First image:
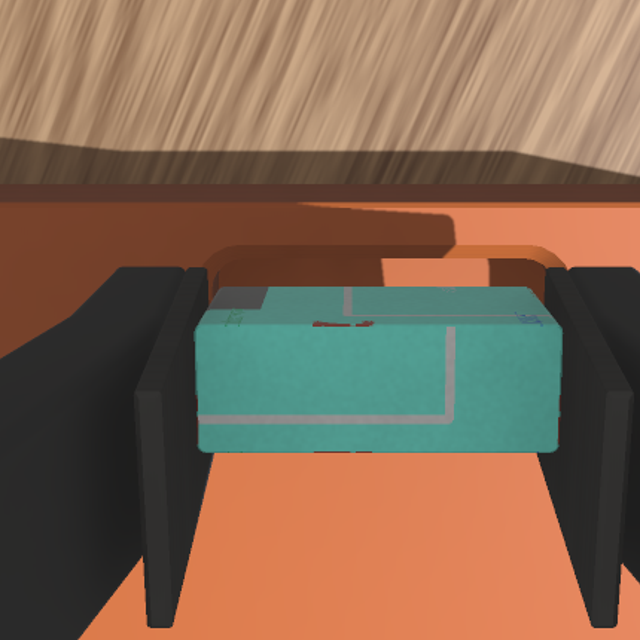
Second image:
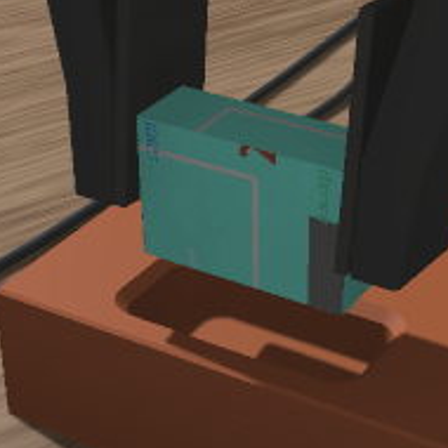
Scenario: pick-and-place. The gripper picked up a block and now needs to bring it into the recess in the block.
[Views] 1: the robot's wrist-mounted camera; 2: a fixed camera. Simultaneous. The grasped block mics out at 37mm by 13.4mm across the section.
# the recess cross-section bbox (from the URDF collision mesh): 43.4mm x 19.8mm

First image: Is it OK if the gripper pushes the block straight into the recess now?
Yes. It's lined up and straight, so guide it straight in.

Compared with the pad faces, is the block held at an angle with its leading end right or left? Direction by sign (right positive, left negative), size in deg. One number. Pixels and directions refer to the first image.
0.0
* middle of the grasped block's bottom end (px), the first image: (374, 342)
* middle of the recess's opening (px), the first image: (383, 338)
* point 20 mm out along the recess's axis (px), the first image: (387, 373)
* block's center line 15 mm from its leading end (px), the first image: (376, 369)
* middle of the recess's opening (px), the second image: (258, 310)
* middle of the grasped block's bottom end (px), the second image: (259, 264)
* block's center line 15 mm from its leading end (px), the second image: (259, 182)
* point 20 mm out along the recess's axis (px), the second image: (258, 206)
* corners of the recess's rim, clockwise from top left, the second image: (117, 302), (181, 250), (401, 319), (346, 381)
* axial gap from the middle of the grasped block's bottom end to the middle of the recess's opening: 10.4 mm
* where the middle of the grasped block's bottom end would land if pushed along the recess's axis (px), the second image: (259, 317)
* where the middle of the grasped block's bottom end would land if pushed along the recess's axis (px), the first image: (373, 326)

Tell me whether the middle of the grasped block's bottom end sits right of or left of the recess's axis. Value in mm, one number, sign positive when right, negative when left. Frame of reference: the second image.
0.3
